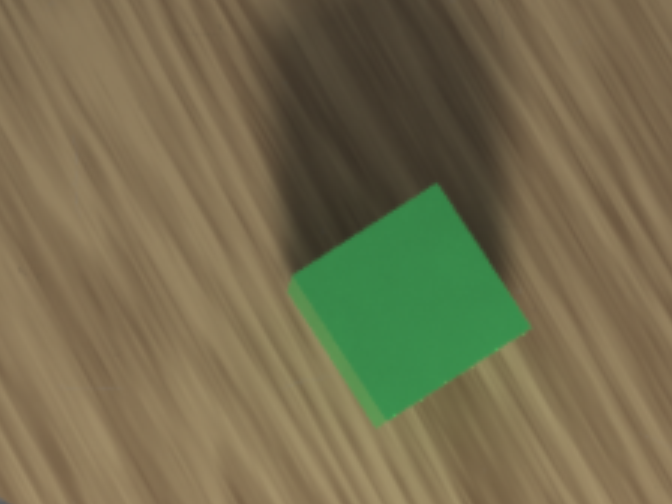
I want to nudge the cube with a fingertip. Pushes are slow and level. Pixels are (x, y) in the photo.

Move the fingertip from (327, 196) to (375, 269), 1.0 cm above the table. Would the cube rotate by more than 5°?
No.
